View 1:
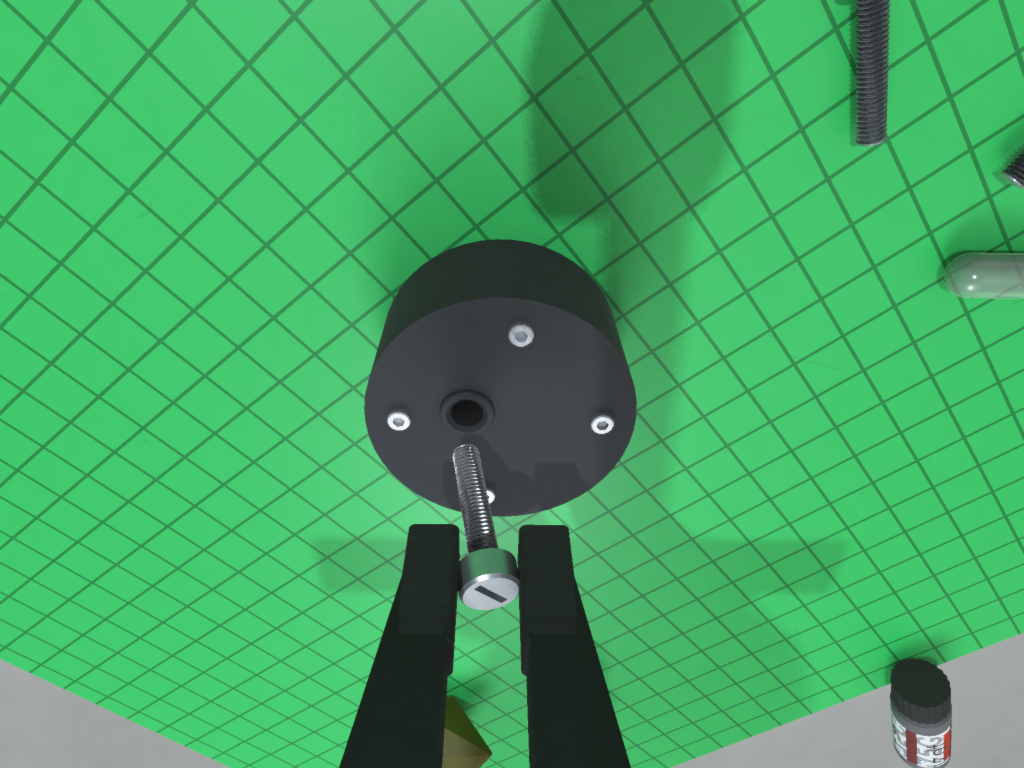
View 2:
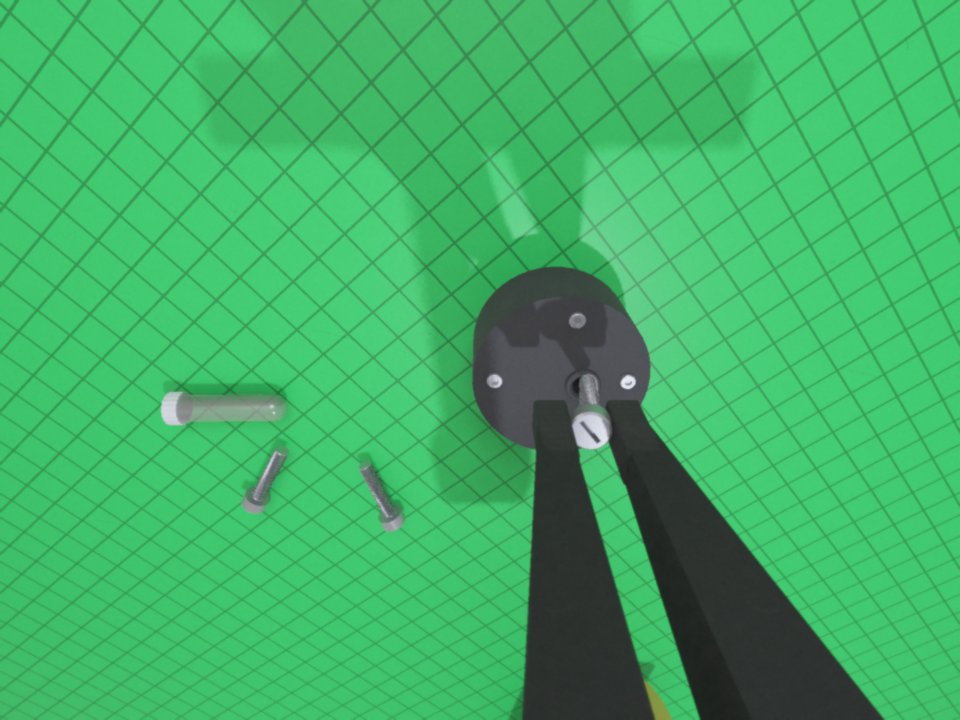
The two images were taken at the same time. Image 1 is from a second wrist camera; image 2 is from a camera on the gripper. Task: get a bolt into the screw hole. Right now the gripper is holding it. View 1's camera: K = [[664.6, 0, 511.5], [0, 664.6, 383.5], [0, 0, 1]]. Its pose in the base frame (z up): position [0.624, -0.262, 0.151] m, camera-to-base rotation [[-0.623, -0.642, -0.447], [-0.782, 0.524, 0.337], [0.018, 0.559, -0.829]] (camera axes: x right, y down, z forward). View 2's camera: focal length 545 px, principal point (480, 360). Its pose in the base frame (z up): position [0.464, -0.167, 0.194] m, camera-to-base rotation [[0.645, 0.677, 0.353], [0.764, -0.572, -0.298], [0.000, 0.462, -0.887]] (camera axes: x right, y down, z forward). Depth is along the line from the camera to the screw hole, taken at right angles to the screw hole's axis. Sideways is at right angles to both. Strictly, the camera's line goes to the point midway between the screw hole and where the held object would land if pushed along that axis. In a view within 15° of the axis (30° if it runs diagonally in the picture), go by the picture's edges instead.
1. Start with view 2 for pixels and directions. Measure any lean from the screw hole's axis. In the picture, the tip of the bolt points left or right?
right

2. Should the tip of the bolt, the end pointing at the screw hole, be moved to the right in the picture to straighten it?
No

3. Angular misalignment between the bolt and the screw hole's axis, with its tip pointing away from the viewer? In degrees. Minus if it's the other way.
10

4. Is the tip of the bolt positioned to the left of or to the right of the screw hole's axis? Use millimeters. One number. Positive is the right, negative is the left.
2.0

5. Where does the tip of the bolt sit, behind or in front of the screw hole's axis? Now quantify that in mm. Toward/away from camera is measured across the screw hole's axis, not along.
In front, 5.1 mm

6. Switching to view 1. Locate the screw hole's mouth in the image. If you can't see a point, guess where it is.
(466, 415)

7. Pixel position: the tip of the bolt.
(465, 452)

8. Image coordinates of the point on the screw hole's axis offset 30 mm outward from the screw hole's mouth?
(460, 513)

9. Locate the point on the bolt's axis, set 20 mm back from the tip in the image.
(478, 526)

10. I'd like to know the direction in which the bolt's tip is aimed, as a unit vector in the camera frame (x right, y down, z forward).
[-0.18, -0.65, 0.74]

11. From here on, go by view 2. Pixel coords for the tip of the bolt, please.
(588, 382)

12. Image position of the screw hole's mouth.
(583, 387)

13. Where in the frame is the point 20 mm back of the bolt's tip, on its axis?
(589, 408)

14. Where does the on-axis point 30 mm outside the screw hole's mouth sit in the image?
(600, 439)

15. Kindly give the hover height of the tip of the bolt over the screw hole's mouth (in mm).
6.1 mm

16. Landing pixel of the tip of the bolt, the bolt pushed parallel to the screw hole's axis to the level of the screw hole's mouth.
(585, 373)

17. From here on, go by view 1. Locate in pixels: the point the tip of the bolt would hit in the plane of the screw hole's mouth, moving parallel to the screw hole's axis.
(466, 435)

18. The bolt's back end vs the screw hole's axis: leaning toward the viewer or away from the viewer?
Away

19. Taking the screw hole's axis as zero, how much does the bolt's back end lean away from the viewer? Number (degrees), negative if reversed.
7
